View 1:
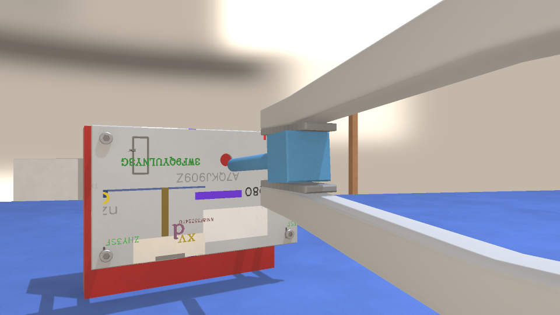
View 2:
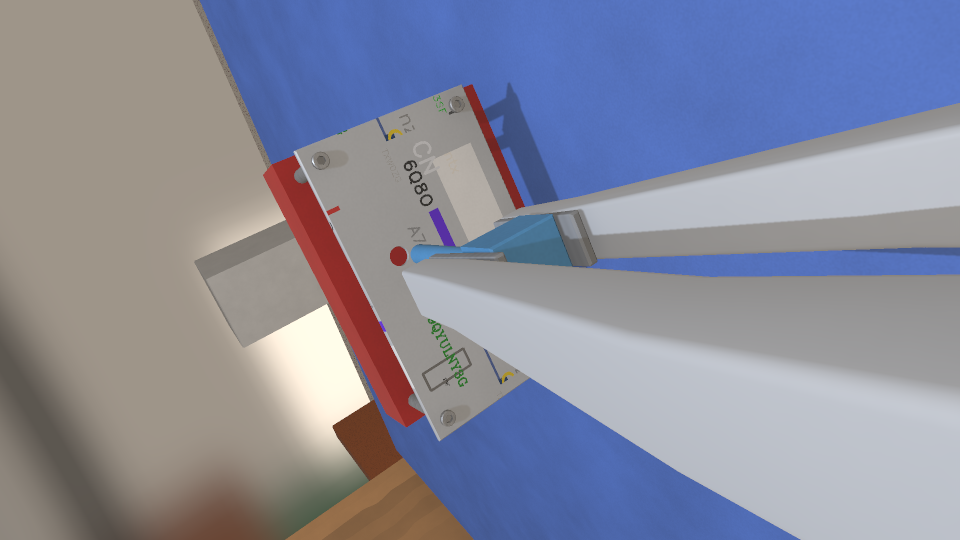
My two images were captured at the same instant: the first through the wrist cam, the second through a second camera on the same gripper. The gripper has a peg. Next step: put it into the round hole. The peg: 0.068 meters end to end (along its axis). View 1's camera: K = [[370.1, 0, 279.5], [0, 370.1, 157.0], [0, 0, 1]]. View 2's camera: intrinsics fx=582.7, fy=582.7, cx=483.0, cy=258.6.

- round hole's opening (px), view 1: [226, 159]
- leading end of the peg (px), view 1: [233, 165]
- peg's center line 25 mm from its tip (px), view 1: [254, 162]
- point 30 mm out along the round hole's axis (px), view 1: [252, 160]
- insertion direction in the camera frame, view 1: [-0.49, 0.00, 0.87]
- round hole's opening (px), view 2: [399, 256]
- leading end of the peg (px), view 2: [420, 254]
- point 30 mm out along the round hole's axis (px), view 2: [436, 253]
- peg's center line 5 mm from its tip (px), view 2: [425, 254]
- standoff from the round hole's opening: 1.14 cm
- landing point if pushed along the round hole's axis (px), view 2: [407, 255]
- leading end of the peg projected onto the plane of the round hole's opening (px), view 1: [224, 164]
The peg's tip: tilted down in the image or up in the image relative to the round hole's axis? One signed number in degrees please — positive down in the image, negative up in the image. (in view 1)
3
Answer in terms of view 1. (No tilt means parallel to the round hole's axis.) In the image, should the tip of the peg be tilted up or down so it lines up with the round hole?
up
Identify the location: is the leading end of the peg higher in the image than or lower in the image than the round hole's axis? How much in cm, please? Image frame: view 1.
0.24 cm lower
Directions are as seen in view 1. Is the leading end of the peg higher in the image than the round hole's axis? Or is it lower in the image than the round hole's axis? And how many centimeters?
0.24 cm lower
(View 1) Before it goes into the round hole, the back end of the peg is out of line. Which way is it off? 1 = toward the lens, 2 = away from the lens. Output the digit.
1
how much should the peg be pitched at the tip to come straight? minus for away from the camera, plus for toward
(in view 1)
+3°
